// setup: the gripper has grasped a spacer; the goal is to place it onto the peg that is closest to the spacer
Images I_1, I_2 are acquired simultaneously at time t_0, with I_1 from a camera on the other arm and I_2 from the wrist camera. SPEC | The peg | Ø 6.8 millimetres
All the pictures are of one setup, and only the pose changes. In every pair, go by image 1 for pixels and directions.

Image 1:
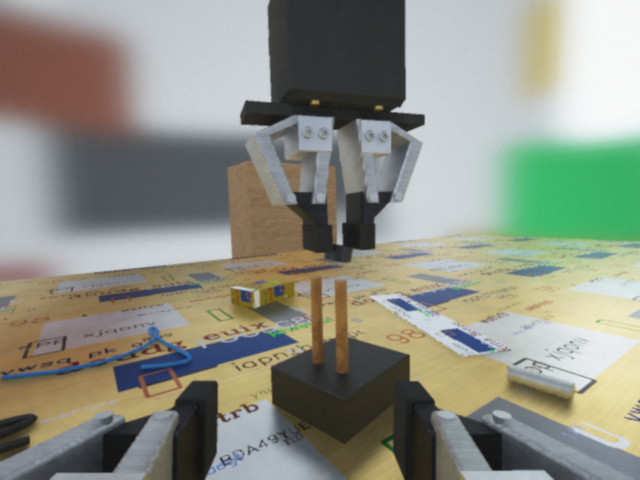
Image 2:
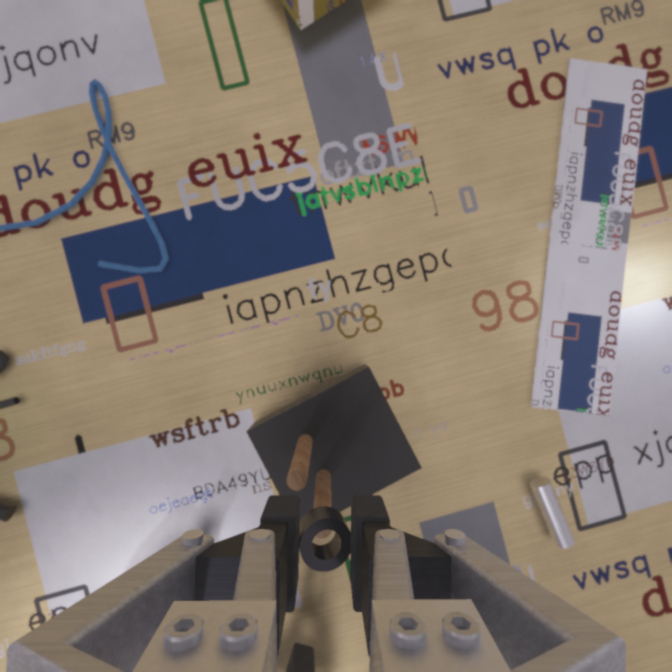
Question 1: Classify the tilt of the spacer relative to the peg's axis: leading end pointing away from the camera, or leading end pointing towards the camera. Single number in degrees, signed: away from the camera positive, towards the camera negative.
-3

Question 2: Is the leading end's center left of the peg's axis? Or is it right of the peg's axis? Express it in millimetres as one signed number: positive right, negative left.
-2
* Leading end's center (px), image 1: (337, 260)
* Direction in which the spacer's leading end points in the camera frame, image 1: [-0.14, 0.99, 0.04]
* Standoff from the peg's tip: 11 mm

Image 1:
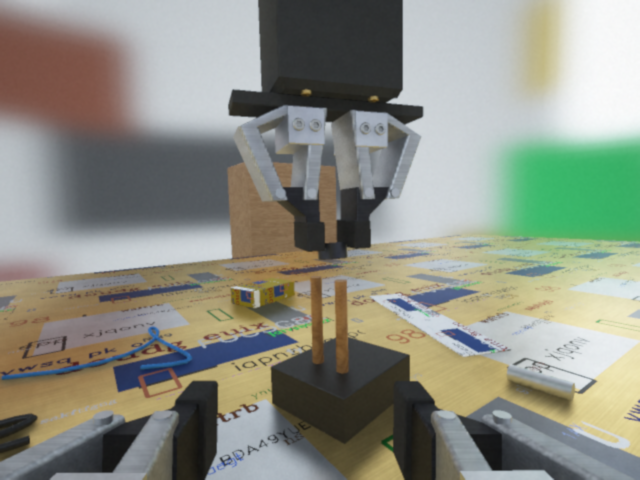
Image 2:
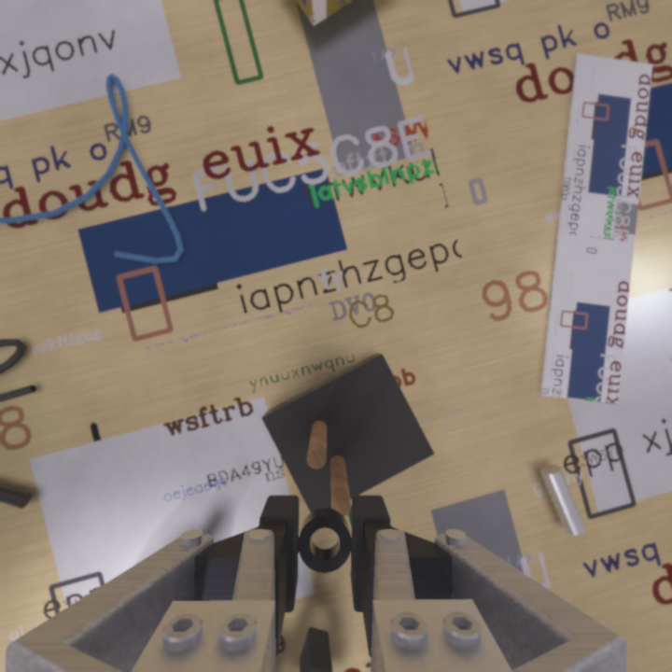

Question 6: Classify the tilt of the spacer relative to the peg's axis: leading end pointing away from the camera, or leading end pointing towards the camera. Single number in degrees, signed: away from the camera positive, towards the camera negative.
-7

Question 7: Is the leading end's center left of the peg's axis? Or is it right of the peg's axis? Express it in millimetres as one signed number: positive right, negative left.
-4
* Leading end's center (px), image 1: (333, 259)
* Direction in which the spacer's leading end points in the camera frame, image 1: [0.07, 1.00, -0.03]
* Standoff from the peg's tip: 13 mm

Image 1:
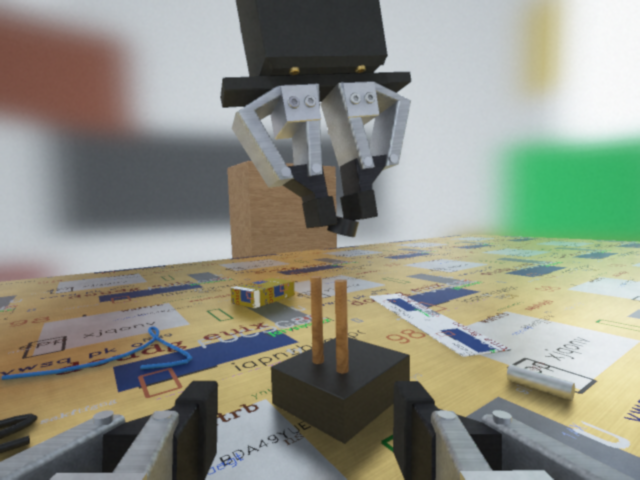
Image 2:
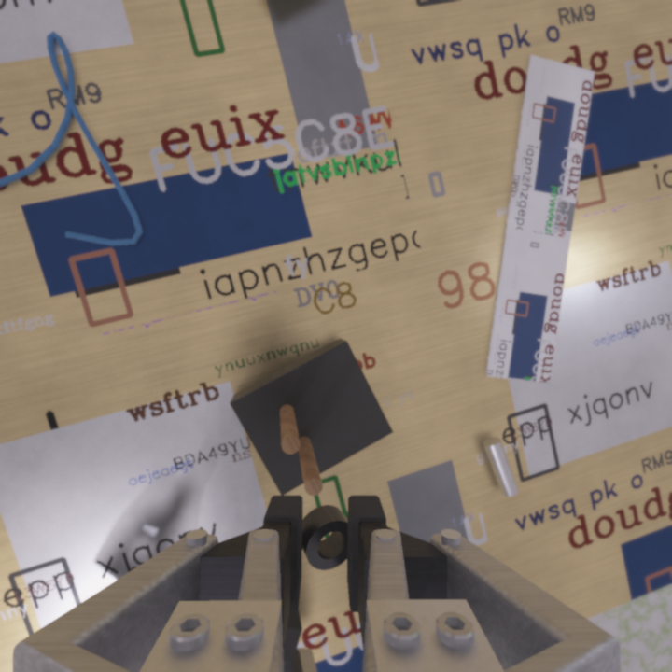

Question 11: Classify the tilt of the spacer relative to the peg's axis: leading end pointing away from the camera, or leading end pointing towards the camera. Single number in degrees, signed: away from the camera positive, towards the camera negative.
+1

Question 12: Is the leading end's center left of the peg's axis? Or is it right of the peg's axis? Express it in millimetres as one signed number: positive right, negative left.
+1
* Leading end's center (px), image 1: (340, 233)
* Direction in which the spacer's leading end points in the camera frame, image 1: [-0.24, 0.96, 0.12]
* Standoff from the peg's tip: 26 mm
